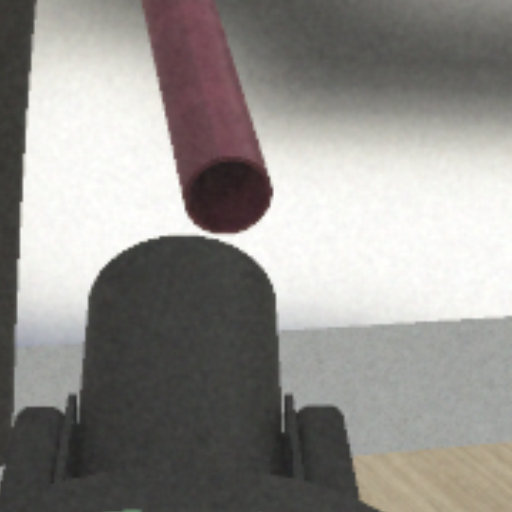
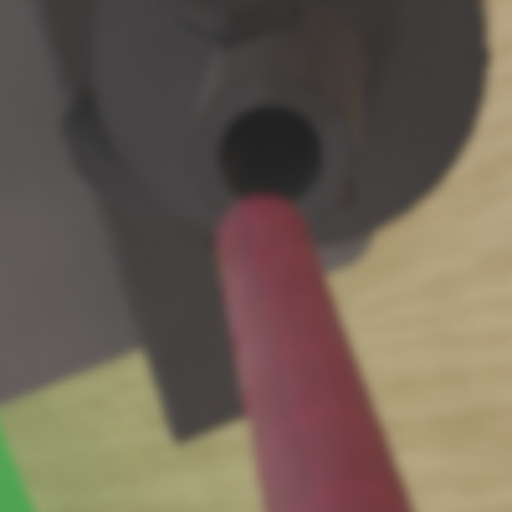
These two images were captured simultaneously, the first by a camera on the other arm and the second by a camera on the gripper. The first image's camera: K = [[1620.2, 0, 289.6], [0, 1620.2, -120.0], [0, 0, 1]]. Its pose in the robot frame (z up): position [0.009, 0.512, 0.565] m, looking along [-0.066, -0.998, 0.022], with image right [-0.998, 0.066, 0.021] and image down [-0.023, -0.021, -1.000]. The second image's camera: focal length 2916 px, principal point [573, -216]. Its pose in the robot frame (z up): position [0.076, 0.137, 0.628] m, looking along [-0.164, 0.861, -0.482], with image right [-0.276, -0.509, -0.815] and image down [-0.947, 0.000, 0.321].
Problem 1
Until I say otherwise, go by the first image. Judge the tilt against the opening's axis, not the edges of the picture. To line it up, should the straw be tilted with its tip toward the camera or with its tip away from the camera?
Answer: Tilt it 8.3° with its tip away from the camera.
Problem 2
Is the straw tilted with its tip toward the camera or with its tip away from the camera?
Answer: It's tilted 8.3° with its tip toward the camera.
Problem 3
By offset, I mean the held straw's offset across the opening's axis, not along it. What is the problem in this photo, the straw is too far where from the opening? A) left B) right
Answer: B
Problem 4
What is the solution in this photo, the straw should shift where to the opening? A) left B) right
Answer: A
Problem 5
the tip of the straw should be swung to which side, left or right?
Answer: left
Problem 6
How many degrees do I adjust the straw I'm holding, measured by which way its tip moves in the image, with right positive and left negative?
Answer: -6.9°
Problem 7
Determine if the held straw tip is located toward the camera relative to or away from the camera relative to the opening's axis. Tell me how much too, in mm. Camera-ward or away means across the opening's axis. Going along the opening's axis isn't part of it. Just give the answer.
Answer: toward, 0.9 mm
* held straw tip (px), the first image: [228, 196]
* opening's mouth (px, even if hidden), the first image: [182, 304]
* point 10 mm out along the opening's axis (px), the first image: [183, 223]
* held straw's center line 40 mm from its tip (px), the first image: [179, 9]
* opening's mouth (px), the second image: [270, 156]
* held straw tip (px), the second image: [263, 242]
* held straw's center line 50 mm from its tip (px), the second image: [295, 357]
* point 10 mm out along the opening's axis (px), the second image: [263, 188]
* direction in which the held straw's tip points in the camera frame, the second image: [-0.15, 0.00, 0.99]
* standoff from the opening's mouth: 12.5 mm
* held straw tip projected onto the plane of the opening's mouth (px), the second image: [271, 199]
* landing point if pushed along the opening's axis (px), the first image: [230, 294]
